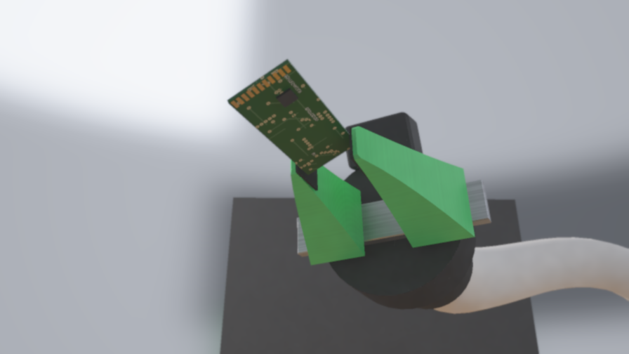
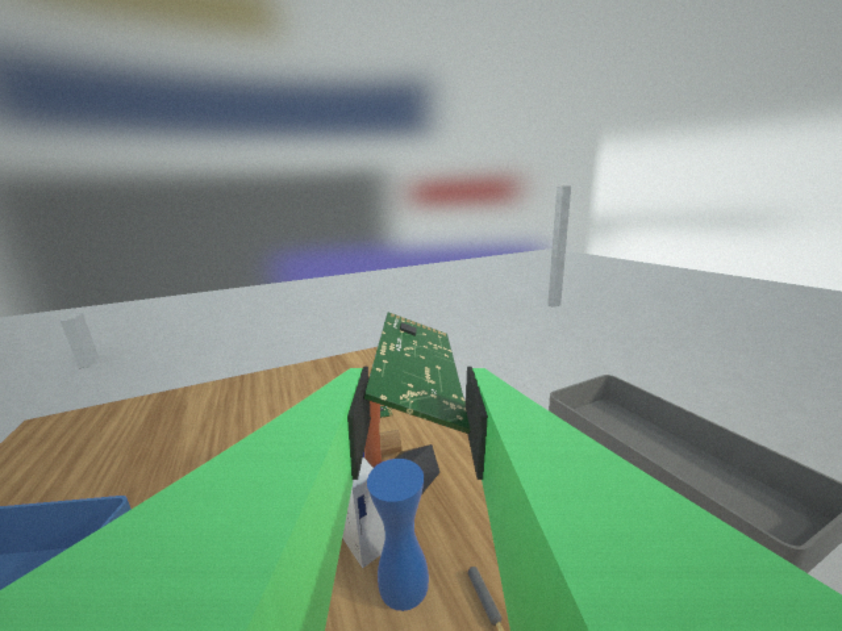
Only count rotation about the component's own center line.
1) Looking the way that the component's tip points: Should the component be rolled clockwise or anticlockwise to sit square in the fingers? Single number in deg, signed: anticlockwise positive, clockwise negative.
+21
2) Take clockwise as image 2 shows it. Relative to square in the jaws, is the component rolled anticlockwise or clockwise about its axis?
clockwise
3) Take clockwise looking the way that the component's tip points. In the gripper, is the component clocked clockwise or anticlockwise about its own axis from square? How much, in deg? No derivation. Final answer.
clockwise, 21°
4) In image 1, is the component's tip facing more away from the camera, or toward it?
toward
